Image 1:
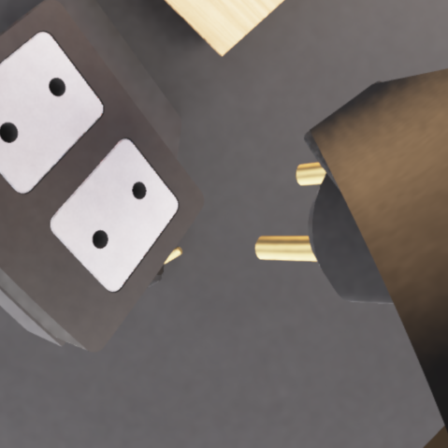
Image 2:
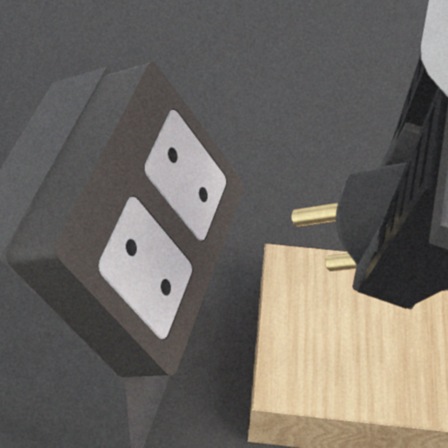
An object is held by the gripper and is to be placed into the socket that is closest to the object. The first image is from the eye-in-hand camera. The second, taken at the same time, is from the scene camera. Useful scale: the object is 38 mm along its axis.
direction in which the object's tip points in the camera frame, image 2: [-0.79, 0.18, 0.58]
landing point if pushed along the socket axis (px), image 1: (115, 215)
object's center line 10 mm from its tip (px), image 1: (325, 207)
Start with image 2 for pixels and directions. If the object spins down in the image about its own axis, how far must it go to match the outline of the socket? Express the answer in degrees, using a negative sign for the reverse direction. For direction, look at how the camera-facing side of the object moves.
0.0
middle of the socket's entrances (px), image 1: (120, 214)
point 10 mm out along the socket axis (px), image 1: (142, 214)
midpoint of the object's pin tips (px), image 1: (282, 209)
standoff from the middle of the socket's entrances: 55.9 mm
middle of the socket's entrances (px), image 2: (148, 267)
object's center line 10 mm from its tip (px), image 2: (345, 237)
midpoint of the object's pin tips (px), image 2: (311, 241)
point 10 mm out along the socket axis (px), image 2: (175, 264)
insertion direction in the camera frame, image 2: [-0.80, 0.18, 0.57]
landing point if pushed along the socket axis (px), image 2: (147, 262)
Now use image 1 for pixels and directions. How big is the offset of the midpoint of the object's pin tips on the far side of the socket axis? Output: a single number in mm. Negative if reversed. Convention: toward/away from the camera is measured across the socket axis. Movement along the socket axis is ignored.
-1.6
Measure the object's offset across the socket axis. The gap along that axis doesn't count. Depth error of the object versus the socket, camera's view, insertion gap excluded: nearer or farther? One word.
nearer
